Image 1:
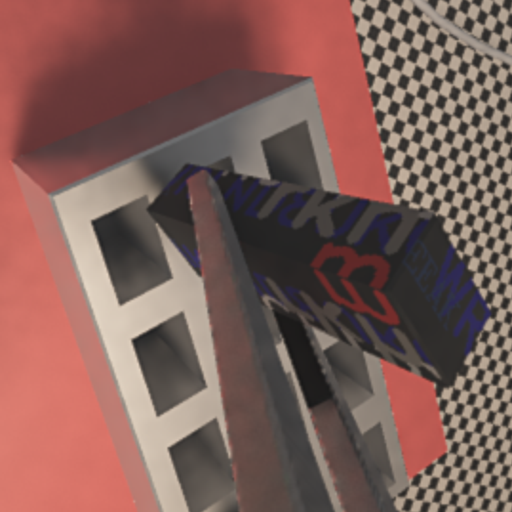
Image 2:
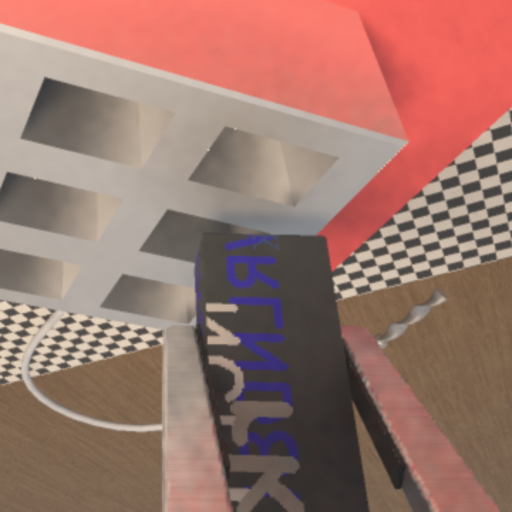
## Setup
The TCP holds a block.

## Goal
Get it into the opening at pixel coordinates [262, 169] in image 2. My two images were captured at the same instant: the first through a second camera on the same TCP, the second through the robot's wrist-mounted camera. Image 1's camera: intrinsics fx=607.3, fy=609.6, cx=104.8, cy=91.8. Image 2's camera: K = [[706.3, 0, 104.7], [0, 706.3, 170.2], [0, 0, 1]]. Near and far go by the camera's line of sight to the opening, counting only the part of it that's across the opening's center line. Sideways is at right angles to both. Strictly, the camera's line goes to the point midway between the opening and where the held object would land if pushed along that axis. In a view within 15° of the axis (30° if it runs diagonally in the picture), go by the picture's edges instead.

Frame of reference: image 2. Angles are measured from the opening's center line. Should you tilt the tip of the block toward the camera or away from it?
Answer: away
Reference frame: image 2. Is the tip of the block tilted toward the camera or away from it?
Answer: toward
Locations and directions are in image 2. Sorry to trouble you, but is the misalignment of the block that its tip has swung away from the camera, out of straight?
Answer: No
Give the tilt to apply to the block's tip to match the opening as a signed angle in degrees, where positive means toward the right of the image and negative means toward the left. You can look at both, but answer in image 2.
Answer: -4°
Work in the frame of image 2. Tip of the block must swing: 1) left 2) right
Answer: 1
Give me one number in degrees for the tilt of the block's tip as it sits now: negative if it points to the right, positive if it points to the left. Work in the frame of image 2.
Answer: -4°
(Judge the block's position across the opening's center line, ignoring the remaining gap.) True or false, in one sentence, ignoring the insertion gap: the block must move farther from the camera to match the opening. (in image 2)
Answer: False, it must not move farther from the camera.
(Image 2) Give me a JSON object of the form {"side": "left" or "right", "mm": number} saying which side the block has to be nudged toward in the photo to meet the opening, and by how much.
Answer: {"side": "right", "mm": 4.2}
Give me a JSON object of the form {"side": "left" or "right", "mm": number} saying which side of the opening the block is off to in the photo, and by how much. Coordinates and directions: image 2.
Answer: {"side": "left", "mm": 4.2}
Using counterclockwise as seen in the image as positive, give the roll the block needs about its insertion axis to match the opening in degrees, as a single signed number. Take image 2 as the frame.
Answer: -20
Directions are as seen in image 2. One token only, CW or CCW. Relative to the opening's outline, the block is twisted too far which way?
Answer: CCW
